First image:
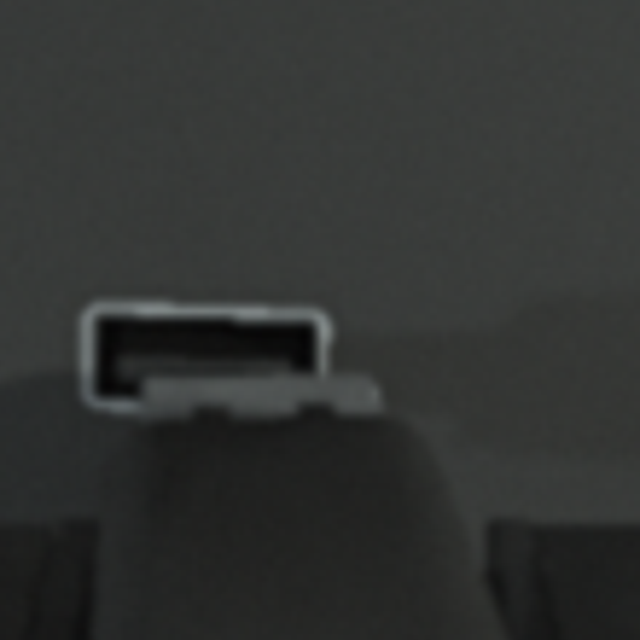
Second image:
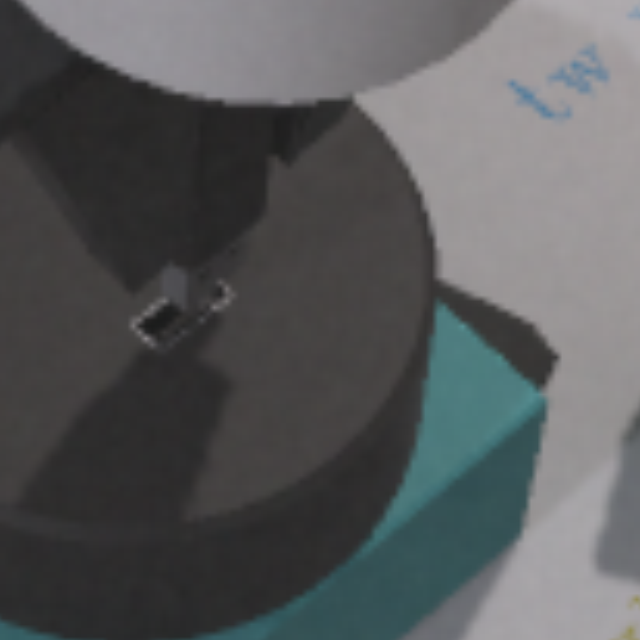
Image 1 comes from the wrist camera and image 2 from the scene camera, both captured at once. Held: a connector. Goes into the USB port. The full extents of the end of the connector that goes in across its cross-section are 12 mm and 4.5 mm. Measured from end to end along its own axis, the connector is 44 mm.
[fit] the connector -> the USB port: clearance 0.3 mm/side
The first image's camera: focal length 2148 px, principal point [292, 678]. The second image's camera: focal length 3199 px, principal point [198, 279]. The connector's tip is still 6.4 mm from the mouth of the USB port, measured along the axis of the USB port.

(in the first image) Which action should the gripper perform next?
Turn the connector 2 degrees clockwise, as seen from its tail end. Move the connector 2.8 mm left and 1.3 mm closer to the camera. Then slide it straight in.
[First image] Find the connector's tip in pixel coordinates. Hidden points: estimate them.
[258, 416]
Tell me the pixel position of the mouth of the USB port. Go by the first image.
[205, 359]
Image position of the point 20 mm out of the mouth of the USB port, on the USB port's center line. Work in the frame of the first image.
[202, 479]
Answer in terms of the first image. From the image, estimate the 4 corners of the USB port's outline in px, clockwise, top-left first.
[90, 311], [321, 317], [317, 407], [90, 401]
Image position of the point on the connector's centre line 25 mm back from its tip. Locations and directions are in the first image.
[287, 599]
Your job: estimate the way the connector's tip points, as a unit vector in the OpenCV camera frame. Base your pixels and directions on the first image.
[-0.06, -0.42, 0.91]
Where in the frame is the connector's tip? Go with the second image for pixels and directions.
[205, 277]
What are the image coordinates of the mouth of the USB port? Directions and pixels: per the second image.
[182, 309]
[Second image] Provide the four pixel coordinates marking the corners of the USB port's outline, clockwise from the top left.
[134, 324], [204, 270], [230, 294], [160, 349]
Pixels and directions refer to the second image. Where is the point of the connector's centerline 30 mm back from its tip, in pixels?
[215, 143]
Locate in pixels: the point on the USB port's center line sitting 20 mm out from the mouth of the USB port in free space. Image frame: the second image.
[184, 227]
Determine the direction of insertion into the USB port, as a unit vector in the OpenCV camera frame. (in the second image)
[-0.01, 0.53, 0.85]
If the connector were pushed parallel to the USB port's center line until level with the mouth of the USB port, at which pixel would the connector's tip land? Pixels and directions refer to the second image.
[204, 303]
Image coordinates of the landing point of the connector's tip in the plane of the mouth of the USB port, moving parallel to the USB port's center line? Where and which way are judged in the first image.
[256, 381]
